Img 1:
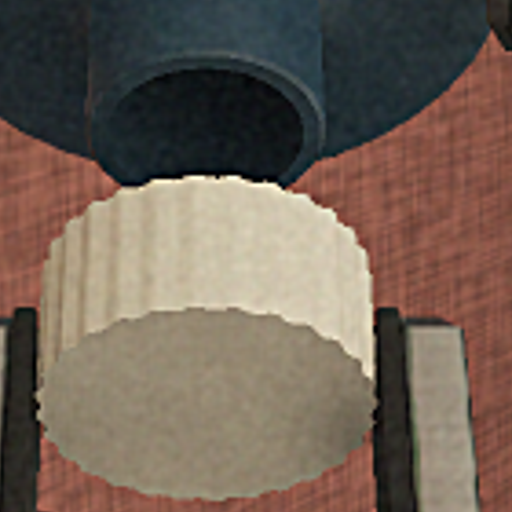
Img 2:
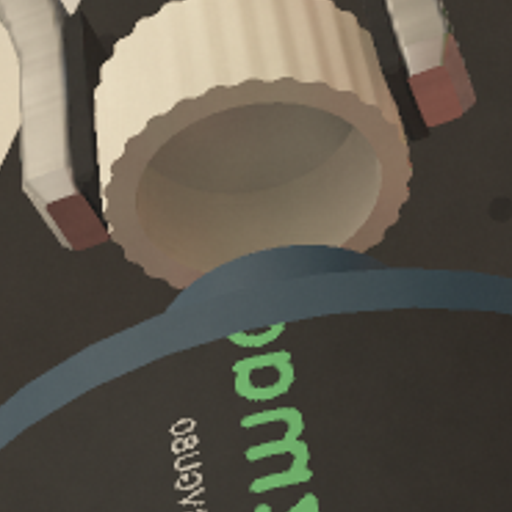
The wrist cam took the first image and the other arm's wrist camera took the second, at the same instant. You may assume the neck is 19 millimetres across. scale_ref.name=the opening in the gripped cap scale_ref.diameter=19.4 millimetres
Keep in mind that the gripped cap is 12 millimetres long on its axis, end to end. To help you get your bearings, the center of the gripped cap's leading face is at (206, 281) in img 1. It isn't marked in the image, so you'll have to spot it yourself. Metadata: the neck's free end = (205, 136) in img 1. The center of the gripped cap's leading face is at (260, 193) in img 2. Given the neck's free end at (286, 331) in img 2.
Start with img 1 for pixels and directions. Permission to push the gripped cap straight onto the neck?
Yes. It's lined up and straight, so guide it straight on.
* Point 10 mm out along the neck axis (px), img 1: (205, 234)
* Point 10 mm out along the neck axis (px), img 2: (268, 232)
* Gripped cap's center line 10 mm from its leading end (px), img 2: (245, 110)
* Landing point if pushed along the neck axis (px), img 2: (285, 332)
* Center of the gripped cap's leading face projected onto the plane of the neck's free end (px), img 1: (206, 137)
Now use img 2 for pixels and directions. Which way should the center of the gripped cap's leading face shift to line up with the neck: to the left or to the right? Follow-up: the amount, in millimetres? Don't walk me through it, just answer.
0 mm
